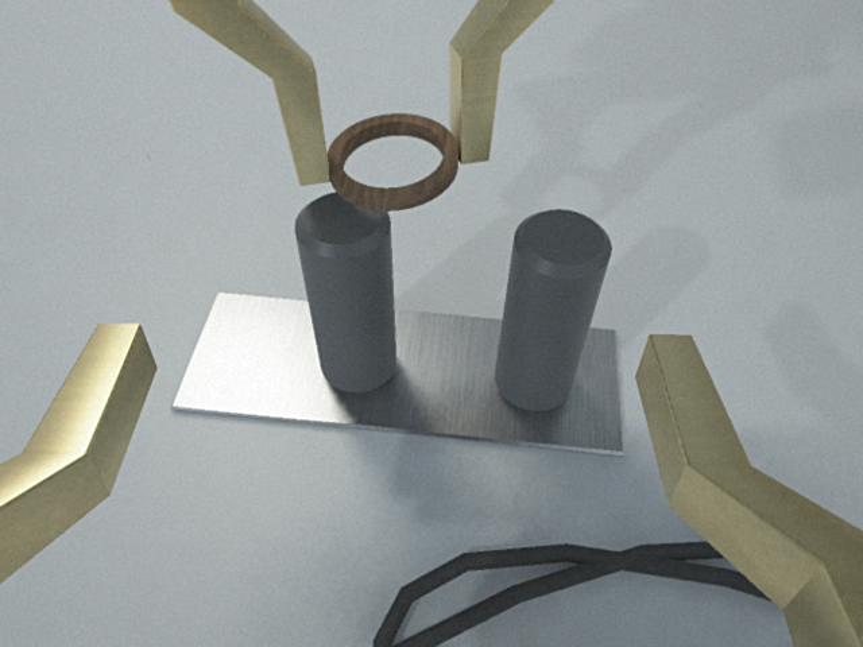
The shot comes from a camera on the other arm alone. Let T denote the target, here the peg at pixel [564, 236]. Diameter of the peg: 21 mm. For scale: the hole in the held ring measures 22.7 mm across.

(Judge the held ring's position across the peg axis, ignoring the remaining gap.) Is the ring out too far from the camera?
Yes
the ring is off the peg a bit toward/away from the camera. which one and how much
away, 13.8 mm
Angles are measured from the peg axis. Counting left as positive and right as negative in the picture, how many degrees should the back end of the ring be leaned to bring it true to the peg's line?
-4°
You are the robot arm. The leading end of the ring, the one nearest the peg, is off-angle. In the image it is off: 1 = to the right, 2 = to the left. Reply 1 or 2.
1
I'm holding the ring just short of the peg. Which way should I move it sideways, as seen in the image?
Right.
